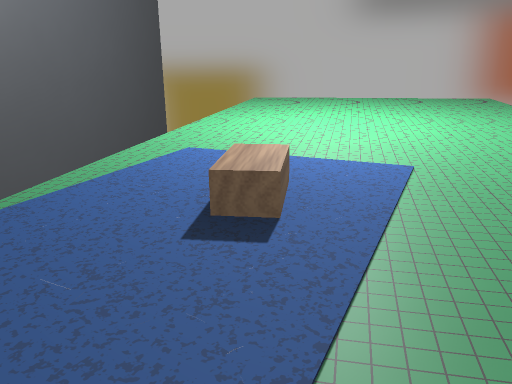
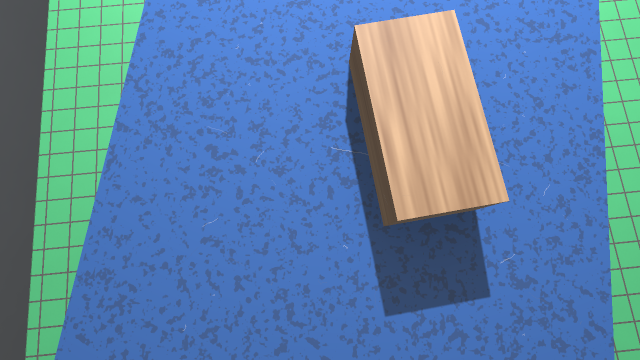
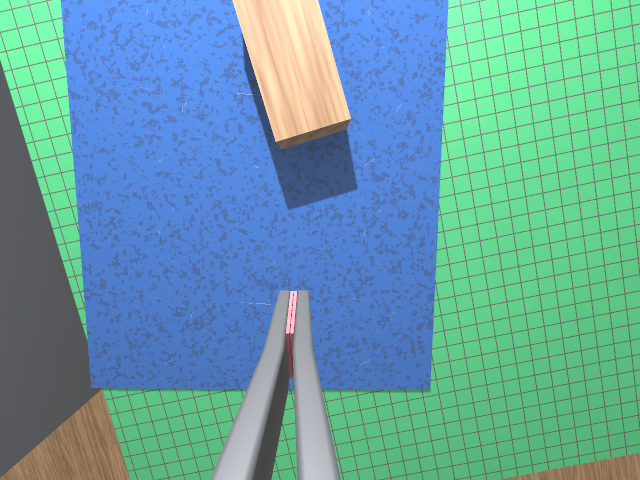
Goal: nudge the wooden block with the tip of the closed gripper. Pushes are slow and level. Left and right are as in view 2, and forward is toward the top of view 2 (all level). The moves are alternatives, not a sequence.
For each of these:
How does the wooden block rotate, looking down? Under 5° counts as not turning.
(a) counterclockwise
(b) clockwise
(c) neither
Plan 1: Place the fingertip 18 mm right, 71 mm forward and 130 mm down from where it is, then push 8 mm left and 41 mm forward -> c
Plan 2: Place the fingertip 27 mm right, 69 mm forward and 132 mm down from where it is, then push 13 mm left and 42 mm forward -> c
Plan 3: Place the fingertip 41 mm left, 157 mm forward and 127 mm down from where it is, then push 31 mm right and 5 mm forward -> b
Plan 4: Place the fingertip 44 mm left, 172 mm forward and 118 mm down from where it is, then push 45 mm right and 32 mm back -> b
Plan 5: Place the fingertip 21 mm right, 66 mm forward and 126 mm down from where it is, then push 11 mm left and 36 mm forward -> c
